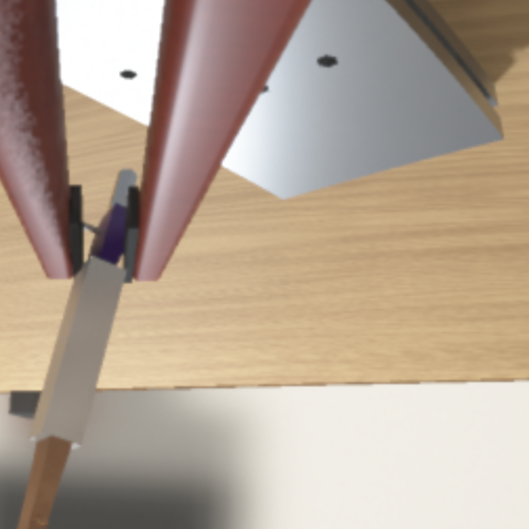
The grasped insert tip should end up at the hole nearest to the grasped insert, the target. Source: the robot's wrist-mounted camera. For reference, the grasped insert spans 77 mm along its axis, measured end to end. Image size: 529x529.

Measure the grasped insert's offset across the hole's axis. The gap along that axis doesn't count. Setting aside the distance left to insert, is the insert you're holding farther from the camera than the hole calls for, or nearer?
Farther
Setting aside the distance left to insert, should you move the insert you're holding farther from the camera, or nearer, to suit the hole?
Nearer
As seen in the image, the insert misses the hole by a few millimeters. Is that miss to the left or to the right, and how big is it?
To the right, 1 mm
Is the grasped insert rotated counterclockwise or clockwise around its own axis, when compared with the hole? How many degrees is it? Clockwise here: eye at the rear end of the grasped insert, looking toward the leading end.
Unclear from this view: somewhere between 21.0 degrees clockwise and 26.0 degrees counterclockwise. I'd look again from closer, or from another side.
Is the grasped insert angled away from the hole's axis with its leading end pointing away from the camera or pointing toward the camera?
Away
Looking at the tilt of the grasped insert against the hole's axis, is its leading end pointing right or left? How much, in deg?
Right, 10.3 degrees
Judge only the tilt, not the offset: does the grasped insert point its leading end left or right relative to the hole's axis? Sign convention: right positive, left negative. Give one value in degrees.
10.3
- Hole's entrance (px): [128, 74]
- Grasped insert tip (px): [128, 173]
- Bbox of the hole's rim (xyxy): [117, 68, 138, 80]
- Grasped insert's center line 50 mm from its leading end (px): [51, 451]
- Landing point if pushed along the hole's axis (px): [132, 79]
